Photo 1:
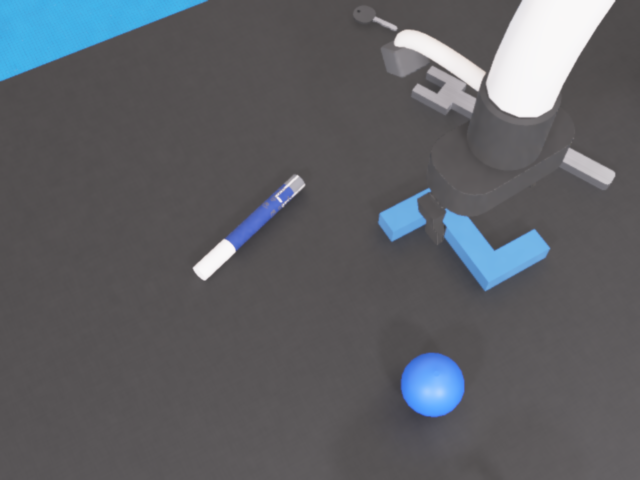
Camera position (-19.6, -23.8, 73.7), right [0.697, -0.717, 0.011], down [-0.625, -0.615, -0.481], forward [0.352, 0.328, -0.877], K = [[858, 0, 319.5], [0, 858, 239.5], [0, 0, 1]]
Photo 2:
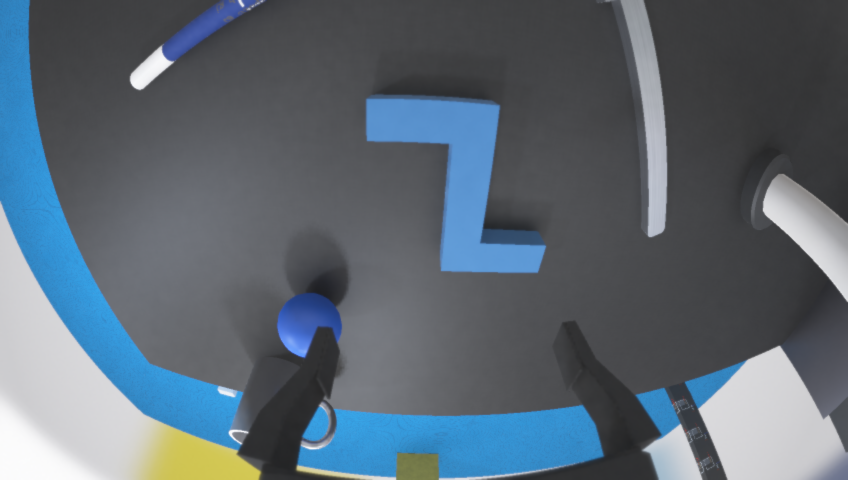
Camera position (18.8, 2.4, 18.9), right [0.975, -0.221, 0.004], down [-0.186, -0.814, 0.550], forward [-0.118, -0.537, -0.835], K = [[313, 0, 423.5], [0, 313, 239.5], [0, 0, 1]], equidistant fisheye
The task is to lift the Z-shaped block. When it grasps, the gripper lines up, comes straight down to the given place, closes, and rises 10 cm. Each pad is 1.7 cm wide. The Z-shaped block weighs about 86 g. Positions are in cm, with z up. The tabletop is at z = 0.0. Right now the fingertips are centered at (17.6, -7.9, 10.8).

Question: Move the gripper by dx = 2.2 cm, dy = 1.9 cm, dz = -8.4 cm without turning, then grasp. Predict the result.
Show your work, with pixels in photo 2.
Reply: Open fingertips: (389, 198) and (545, 199)
Their height above the table: 2.4 cm
Way in: clear.
Between the pads: nothing. They close 0.5 cm short of it.
Answer: The fingers miss it, and close on air.
